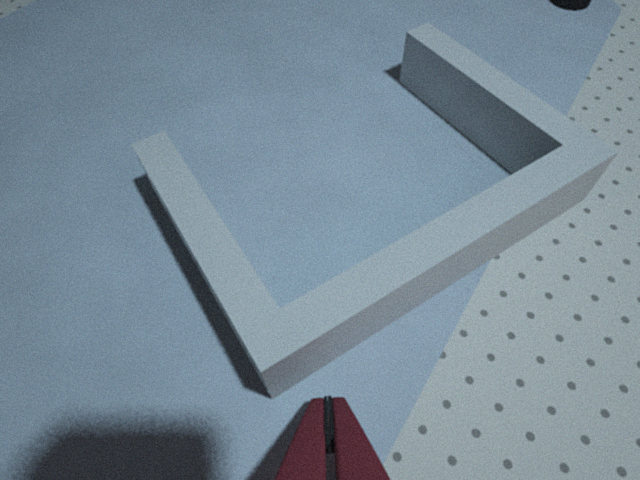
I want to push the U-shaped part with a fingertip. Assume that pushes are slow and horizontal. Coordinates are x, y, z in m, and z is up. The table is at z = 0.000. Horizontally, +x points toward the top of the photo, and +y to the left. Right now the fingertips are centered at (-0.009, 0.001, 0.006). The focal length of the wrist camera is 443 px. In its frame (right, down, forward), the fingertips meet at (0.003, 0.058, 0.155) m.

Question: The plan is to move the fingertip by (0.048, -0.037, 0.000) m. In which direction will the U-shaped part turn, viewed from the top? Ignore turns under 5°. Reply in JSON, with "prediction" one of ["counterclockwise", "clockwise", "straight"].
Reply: {"prediction": "straight"}

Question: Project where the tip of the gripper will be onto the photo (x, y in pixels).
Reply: (417, 282)
